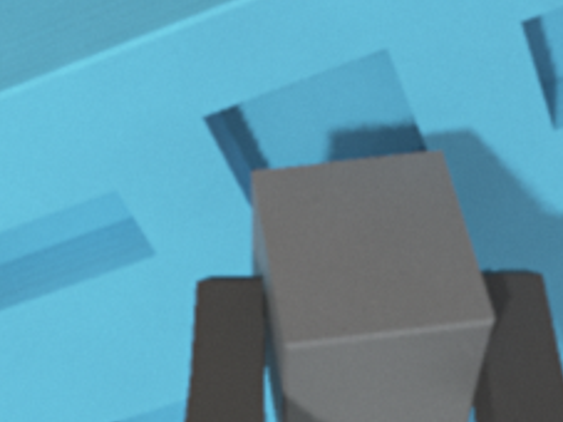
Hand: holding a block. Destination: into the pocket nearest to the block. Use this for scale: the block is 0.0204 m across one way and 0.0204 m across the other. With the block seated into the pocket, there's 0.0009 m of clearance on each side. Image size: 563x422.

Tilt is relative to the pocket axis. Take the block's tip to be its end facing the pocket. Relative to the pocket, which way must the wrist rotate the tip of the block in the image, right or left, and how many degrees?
Right, 2 degrees

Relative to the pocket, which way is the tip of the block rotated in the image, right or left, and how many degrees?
Left, 2 degrees

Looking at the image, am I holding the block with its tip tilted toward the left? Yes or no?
Yes

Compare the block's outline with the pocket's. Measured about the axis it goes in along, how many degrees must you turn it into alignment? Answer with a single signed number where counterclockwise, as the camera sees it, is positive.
+21 degrees

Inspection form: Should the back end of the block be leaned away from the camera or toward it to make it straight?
The back end should be leaned 11° toward the camera.

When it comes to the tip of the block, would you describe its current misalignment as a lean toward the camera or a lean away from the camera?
Toward

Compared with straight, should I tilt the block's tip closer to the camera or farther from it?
Farther from the camera.

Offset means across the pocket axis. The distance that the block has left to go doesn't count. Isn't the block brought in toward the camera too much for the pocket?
No

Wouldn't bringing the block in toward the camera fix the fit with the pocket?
Yes
